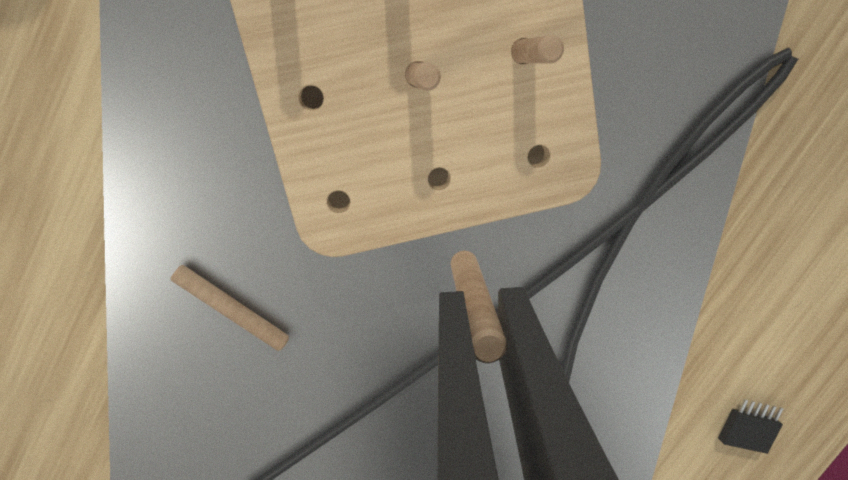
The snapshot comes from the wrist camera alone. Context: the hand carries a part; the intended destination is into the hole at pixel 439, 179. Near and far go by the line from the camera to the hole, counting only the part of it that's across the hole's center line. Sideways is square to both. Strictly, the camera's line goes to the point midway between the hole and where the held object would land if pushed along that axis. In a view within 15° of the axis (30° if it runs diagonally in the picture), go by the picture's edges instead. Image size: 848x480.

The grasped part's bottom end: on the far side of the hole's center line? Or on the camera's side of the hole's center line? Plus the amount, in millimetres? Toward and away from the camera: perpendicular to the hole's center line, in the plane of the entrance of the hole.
far side, 12.9 mm
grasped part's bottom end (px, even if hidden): (463, 262)
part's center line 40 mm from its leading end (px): (484, 332)
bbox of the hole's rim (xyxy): [428, 167, 450, 190]
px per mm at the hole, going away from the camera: 3.2
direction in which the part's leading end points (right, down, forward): [-0.03, -0.29, 0.96]
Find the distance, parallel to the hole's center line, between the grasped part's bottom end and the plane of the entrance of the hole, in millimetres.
Can't tell exactly when looking along the axis: about 34 to 53 mm. A look from the side would help.
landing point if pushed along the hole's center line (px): (443, 222)
